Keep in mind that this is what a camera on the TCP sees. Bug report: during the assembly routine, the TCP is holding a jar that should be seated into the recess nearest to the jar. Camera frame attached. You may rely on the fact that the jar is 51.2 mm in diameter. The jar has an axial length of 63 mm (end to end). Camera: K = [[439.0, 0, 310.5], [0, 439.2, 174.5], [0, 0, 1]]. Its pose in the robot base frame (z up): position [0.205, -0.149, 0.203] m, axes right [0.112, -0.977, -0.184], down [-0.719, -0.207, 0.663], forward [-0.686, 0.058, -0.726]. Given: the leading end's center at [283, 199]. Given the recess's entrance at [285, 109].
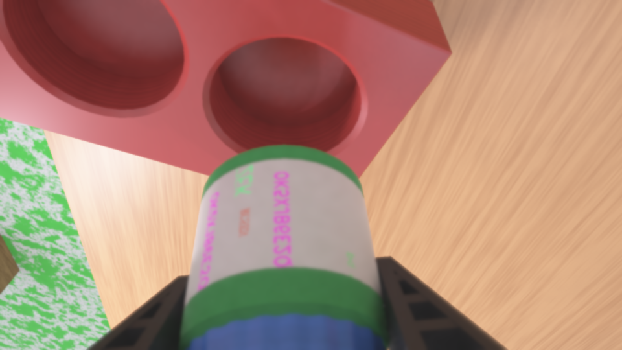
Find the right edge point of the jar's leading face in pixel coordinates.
[355, 201]

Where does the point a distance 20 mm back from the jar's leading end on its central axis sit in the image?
[284, 251]

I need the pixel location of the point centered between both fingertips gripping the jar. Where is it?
[287, 294]

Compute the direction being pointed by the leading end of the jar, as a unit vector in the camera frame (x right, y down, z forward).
[-0.05, -0.72, 0.69]

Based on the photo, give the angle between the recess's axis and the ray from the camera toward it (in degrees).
38°

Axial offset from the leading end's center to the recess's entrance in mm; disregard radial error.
27.9 mm

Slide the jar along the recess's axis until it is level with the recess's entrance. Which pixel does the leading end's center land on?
[287, 141]

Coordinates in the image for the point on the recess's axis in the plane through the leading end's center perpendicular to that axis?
[280, 168]

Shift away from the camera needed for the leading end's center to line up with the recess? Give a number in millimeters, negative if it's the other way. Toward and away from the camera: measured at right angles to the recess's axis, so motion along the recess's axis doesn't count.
-14.3

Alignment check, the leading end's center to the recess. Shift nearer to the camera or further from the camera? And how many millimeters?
Nearer, 14.3 mm

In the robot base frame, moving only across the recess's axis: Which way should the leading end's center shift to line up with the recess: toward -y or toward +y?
+y

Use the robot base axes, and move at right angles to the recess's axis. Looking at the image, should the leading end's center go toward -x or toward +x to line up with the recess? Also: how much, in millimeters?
+x, 14.2 mm

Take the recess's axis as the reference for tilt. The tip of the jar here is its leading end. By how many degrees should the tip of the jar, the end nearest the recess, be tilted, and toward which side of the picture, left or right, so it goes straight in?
4° to the right

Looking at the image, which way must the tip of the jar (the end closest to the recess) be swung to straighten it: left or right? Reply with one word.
right

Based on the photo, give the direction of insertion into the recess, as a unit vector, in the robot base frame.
[0.05, 0.18, -0.98]

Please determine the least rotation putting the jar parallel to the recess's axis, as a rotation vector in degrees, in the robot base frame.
[-4, -1, 0]
